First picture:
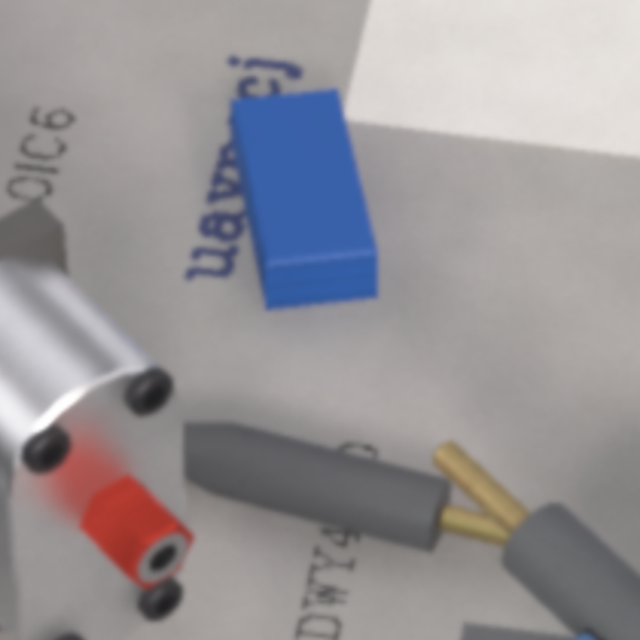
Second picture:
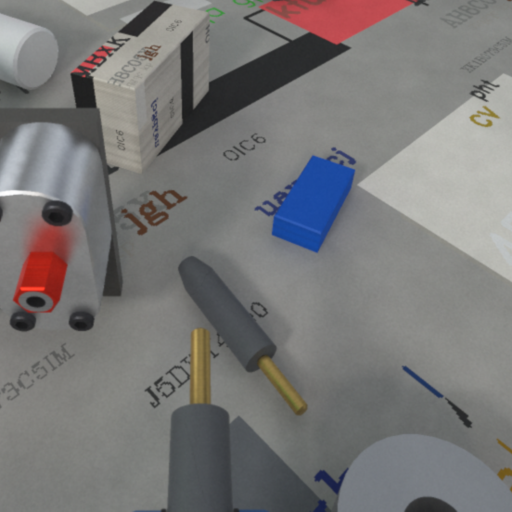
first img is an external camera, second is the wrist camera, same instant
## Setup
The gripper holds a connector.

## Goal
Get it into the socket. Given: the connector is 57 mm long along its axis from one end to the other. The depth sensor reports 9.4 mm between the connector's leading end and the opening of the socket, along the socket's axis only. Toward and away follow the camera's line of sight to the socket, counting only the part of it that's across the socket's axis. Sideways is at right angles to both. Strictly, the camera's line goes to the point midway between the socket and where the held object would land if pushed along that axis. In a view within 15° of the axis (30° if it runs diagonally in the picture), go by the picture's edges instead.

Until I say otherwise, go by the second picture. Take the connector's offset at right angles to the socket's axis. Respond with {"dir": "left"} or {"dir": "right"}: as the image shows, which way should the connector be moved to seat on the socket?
{"dir": "left"}

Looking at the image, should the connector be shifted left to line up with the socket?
Yes

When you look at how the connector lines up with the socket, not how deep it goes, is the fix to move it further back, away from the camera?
Yes

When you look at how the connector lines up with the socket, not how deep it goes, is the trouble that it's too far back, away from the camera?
No

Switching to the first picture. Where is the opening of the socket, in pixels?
(162, 558)

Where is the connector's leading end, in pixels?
(441, 450)

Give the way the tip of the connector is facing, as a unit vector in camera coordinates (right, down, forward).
[-0.64, -0.60, 0.48]

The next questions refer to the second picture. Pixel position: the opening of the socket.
(35, 301)

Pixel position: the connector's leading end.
(200, 331)

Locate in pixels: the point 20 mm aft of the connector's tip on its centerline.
(200, 428)

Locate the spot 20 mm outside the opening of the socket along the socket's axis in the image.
(13, 387)

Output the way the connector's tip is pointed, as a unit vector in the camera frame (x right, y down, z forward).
[-0.01, -0.65, 0.76]

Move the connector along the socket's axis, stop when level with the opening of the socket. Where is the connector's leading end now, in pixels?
(200, 293)

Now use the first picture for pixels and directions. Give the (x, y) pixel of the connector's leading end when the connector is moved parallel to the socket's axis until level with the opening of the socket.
(394, 406)
